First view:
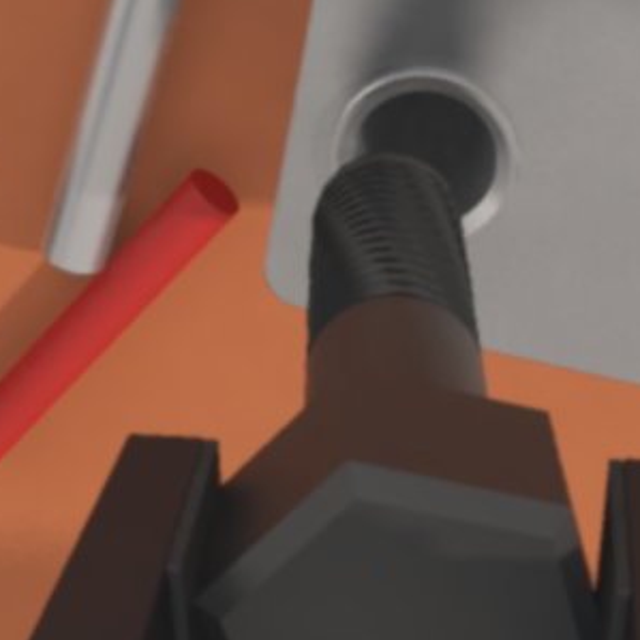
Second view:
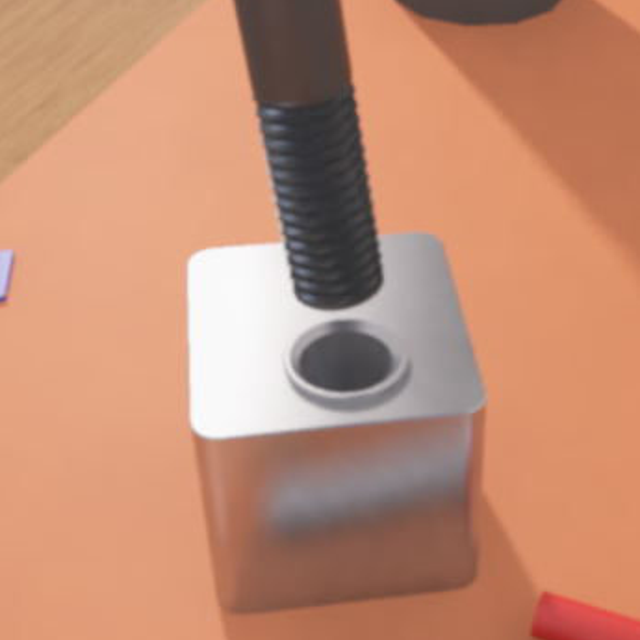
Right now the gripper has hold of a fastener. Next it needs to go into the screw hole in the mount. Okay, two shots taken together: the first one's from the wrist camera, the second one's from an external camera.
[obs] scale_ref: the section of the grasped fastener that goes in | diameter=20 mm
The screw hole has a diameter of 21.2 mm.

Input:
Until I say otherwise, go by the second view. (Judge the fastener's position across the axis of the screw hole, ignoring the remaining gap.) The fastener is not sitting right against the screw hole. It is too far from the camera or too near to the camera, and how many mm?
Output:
Too near to the camera, by 4.0 mm.
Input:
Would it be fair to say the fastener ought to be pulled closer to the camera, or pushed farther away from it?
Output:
pushed
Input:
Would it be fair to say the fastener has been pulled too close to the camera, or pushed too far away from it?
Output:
pulled
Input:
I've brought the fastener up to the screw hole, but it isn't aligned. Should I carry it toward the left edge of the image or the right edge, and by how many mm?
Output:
The right edge, 0.8 mm
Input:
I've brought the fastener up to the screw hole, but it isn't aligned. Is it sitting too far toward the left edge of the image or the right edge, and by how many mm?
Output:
The left edge, 0.8 mm
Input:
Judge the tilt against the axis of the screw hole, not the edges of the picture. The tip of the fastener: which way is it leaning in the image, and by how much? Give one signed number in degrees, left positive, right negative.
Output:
-6.4°
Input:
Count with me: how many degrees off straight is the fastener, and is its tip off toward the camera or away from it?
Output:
4.0 degrees, toward the camera.
